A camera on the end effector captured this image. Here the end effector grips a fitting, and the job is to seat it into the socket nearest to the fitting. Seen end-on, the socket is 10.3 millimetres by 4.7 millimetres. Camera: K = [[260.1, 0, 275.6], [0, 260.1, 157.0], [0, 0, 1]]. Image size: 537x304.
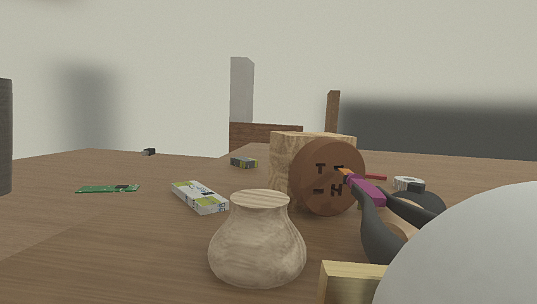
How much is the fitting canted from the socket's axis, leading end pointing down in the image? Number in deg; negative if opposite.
-8
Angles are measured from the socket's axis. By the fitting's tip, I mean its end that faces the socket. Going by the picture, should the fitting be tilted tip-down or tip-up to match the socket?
tip-down
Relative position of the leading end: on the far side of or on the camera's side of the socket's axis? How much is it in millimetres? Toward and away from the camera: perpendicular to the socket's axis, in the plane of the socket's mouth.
Camera's side, 2.6 mm
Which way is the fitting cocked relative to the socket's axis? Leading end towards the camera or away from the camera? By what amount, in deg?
Away, 19°
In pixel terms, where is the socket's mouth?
(338, 168)
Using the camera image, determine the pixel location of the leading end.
(343, 170)
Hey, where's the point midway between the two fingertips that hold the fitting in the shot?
(364, 189)
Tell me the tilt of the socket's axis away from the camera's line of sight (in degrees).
37°
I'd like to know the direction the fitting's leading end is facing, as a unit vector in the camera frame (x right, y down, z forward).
[-0.02, -0.19, 0.98]
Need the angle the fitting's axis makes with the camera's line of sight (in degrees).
21°
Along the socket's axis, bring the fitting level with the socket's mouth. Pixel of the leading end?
(336, 167)
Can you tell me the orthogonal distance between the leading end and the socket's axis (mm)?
2.6 mm
